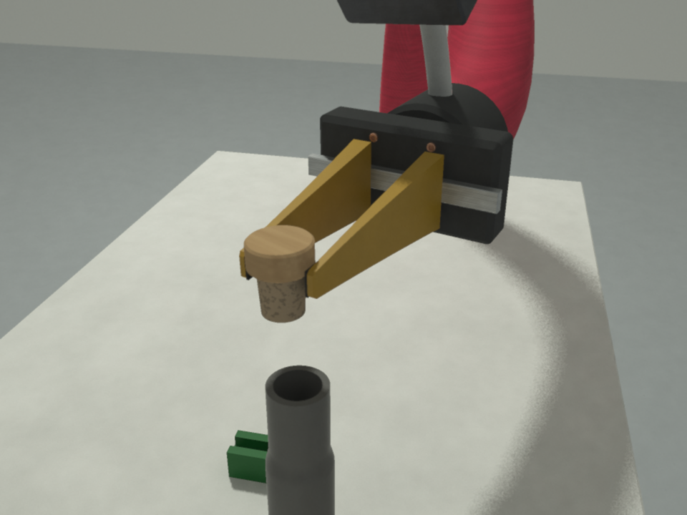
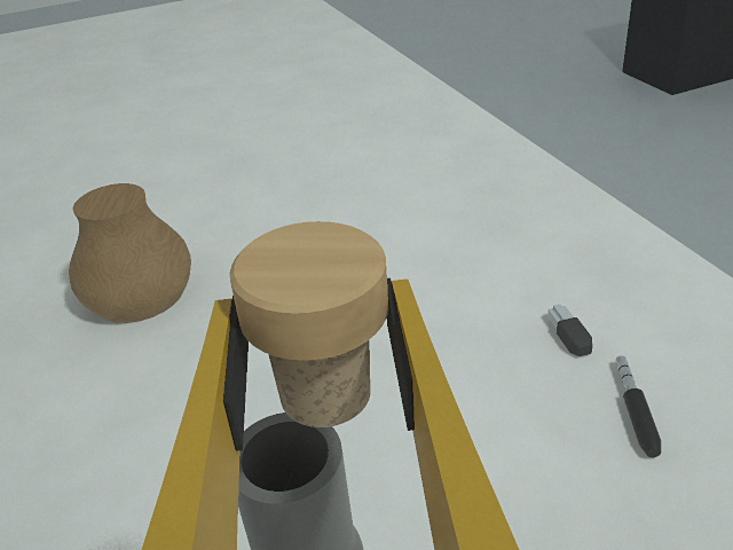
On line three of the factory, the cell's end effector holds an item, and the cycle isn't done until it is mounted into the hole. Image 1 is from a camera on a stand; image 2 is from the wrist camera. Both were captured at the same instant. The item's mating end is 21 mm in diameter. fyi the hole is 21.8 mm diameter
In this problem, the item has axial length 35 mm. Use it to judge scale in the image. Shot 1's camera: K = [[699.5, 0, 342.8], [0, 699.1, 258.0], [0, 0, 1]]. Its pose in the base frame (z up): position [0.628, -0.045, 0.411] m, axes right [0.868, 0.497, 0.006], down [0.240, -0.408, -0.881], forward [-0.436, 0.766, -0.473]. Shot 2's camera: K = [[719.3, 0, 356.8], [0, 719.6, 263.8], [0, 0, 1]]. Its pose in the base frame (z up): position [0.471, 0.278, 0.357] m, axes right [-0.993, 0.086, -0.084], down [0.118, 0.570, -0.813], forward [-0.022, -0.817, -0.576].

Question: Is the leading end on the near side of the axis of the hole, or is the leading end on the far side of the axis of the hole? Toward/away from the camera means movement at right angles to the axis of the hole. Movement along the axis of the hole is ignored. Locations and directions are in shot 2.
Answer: Near side

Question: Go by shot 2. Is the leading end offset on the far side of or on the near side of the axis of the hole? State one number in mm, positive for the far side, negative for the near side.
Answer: -11

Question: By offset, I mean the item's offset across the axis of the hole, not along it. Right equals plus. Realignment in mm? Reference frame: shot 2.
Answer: -12 mm
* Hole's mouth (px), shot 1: (297, 385)
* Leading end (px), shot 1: (283, 310)
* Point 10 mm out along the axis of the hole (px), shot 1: (297, 366)
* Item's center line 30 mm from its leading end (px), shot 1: (279, 249)
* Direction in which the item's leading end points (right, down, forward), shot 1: [0.01, 0.88, 0.48]
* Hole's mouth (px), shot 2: (284, 454)
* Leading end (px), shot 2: (325, 393)
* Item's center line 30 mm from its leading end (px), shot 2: (310, 280)
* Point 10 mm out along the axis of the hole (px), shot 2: (278, 427)
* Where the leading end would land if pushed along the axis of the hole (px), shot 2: (338, 480)
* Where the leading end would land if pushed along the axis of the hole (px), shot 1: (285, 364)
